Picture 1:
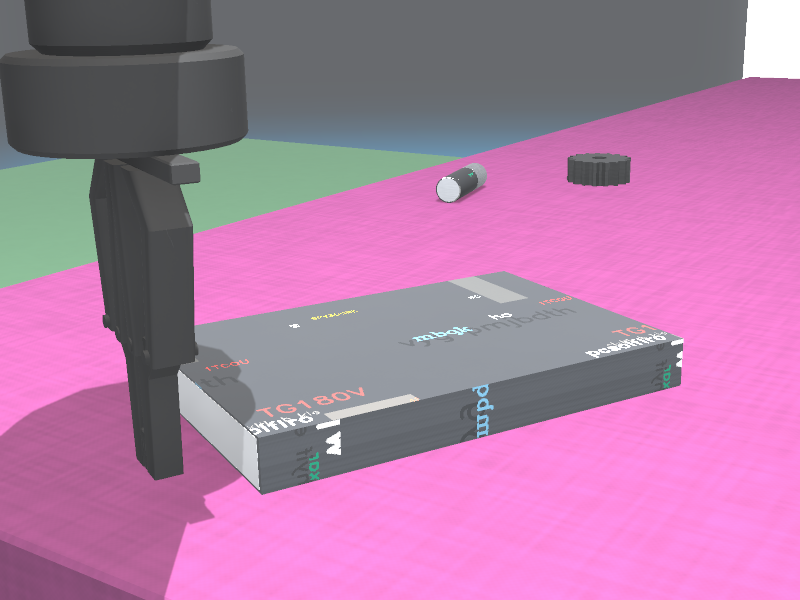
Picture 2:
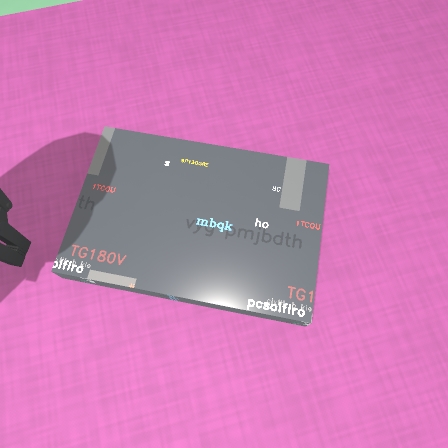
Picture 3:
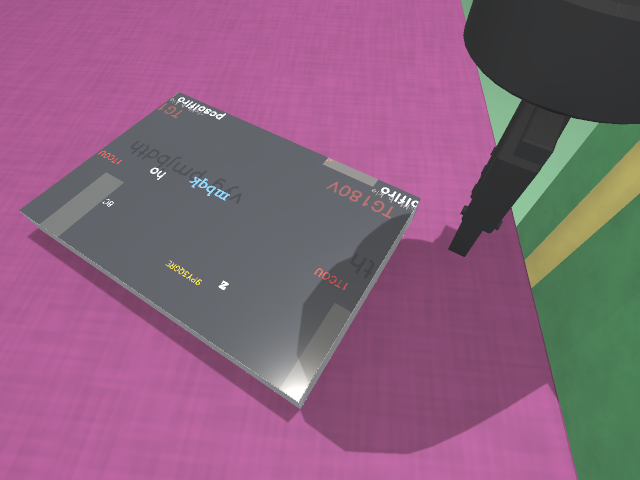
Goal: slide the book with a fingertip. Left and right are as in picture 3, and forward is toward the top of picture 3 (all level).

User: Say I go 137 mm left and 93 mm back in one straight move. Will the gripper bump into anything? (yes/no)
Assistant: yes
